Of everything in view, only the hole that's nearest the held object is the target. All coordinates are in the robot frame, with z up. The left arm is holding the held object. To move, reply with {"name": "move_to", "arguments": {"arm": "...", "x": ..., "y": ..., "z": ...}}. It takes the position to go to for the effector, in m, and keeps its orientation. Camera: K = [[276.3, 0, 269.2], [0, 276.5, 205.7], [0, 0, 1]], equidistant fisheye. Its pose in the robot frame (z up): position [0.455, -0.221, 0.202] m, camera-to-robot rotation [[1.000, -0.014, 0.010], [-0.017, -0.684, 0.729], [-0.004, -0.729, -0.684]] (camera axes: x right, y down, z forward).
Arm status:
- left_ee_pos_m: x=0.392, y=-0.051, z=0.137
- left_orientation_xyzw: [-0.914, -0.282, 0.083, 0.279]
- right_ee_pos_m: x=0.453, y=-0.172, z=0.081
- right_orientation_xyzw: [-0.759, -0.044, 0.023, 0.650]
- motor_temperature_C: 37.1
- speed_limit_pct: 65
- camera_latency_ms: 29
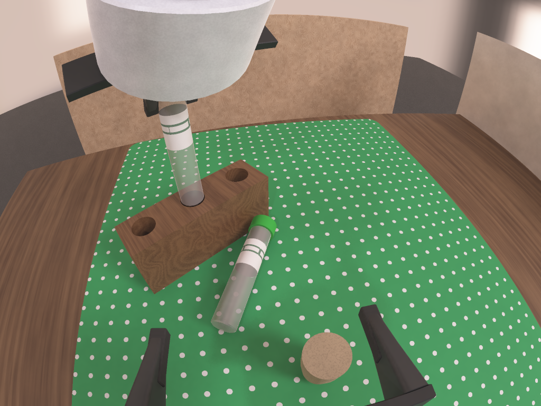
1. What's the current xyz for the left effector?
x=0.392, y=-0.051, z=0.137
